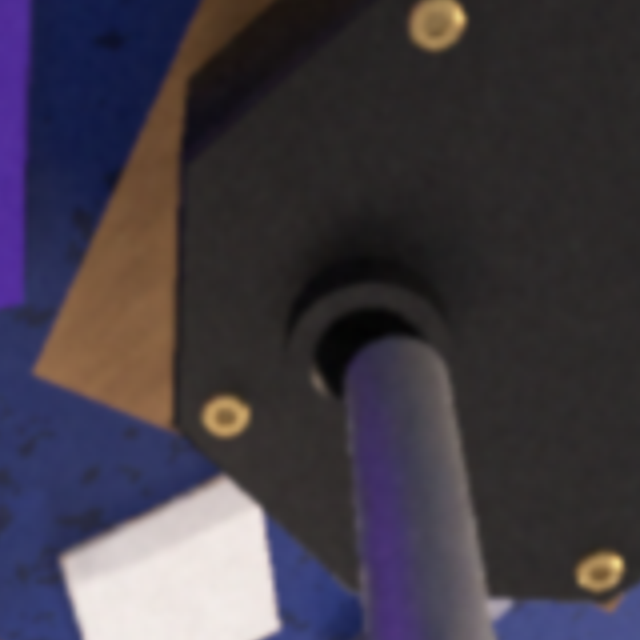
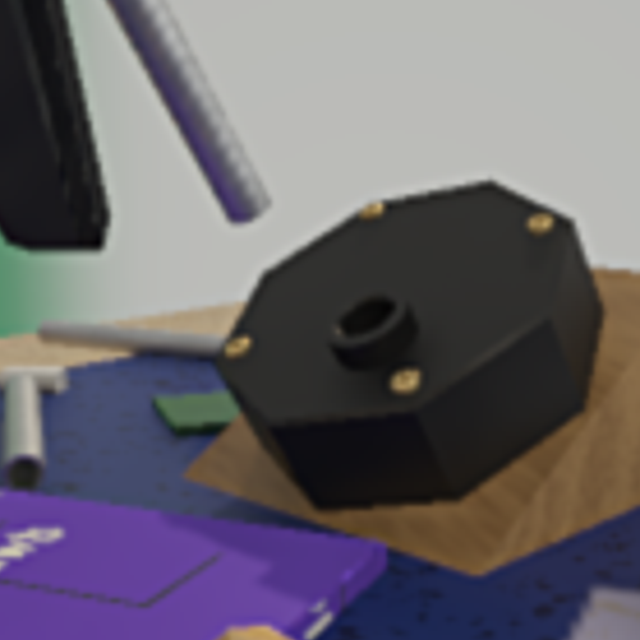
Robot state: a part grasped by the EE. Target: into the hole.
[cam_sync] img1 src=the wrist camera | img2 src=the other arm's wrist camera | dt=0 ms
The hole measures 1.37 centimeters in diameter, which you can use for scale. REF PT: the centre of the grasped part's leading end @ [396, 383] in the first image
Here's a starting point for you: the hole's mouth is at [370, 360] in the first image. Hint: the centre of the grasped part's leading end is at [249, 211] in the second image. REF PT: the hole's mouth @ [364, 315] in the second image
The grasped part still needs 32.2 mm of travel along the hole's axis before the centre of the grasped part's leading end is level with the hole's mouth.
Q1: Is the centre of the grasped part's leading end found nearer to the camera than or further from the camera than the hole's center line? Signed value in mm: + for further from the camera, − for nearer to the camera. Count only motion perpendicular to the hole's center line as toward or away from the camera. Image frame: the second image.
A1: 8
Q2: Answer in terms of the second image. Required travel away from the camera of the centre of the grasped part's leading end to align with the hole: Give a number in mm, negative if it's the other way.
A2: -8
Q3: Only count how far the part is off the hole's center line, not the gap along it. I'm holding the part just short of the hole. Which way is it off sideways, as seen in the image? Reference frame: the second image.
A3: Left.
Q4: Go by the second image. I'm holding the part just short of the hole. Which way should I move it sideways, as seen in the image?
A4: Right.
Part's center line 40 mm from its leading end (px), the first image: [425, 607]
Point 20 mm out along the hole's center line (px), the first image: [378, 444]
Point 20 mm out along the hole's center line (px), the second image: [330, 245]
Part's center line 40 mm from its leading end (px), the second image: [161, 47]
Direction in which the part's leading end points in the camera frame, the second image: [0.38, 0.75, 0.54]
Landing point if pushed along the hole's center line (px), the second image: [309, 324]
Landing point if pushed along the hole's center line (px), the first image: [380, 251]
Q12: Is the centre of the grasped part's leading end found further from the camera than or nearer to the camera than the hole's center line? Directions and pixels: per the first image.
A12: Nearer
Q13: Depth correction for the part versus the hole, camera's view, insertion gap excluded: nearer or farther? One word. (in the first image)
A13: farther
